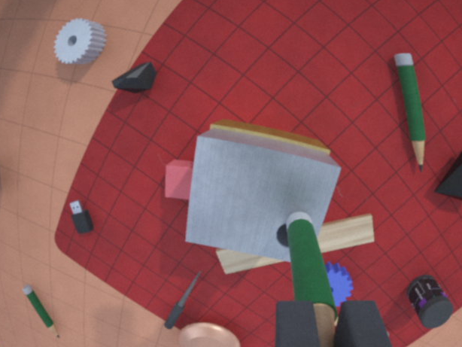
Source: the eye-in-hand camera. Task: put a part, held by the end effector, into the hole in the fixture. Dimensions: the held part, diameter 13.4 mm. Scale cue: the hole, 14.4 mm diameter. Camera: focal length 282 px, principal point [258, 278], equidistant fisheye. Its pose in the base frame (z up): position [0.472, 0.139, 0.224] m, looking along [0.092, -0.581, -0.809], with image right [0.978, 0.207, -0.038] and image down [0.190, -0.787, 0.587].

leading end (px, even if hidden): [299, 222]
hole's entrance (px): [289, 235]
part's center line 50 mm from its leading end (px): [310, 278]
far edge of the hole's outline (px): [291, 247]
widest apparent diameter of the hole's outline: 27 px
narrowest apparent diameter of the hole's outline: 24 px
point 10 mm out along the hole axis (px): [290, 244]
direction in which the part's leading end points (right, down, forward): [0.04, -0.59, 0.81]
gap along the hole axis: 0.000 m
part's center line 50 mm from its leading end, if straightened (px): [310, 278]
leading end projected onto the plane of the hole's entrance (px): [298, 222]

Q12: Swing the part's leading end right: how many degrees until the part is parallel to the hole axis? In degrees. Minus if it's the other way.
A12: 0

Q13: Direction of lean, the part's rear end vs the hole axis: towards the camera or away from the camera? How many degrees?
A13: 0 degrees

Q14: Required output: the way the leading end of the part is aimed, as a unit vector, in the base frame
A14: [0.00, 0.00, -1.00]

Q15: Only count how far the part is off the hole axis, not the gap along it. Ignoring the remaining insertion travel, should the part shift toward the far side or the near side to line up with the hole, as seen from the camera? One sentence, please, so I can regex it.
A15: It should shift toward the far side.

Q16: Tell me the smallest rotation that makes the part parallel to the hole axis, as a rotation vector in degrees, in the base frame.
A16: [0, 0, 0]

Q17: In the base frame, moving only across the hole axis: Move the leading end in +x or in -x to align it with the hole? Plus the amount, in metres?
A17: -x, 0.003 m

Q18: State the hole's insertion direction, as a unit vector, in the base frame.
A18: [0.00, 0.00, -1.00]
